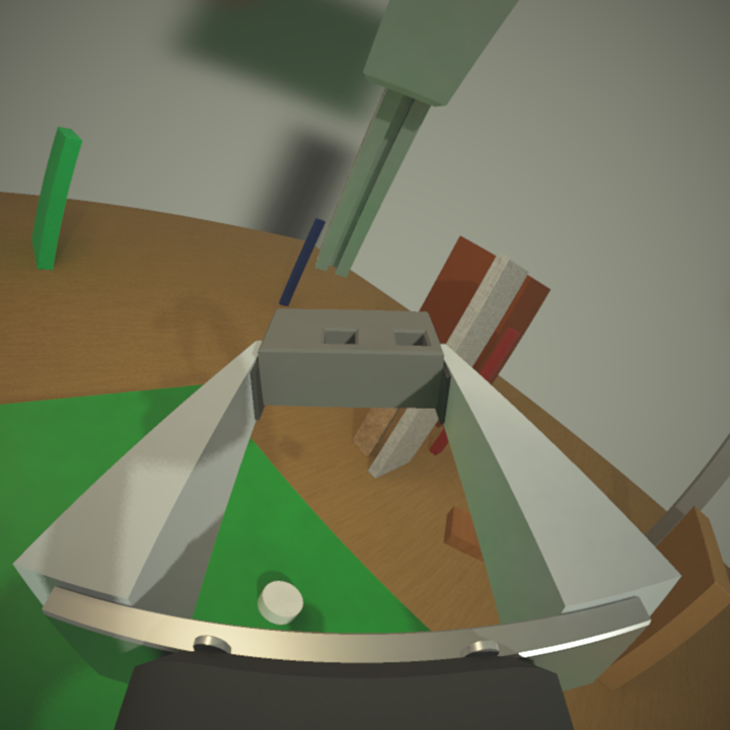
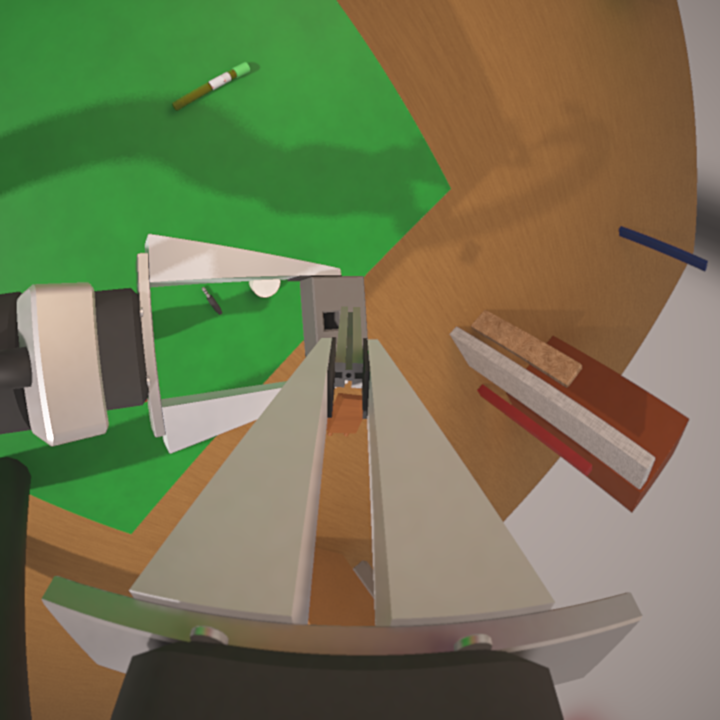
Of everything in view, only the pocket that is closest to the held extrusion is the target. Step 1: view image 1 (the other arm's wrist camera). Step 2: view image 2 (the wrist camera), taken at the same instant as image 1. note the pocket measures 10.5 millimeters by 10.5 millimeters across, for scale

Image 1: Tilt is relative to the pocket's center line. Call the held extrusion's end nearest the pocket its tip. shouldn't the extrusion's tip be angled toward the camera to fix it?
yes
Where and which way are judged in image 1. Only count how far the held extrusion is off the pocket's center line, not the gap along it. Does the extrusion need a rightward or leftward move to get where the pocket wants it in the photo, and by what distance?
Rightward, 2.3 mm
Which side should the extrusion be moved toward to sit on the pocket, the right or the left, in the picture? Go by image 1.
right
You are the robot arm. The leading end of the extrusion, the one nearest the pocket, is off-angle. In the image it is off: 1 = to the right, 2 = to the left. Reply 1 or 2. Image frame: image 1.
2
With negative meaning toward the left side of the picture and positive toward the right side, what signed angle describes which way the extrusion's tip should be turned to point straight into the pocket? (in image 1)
+16°
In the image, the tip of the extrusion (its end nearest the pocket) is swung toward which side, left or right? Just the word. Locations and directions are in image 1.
left
